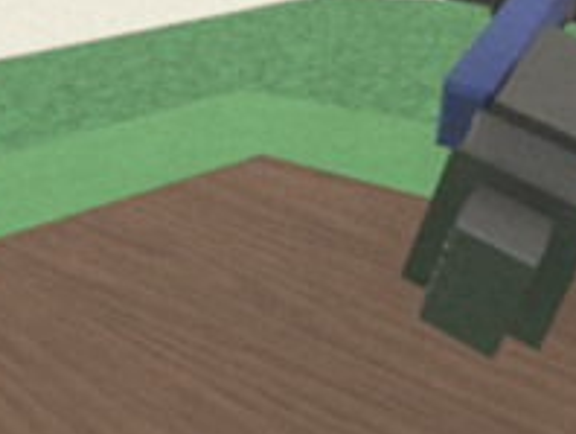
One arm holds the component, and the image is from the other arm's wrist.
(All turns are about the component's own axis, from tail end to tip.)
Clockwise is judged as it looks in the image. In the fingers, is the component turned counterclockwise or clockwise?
Clockwise
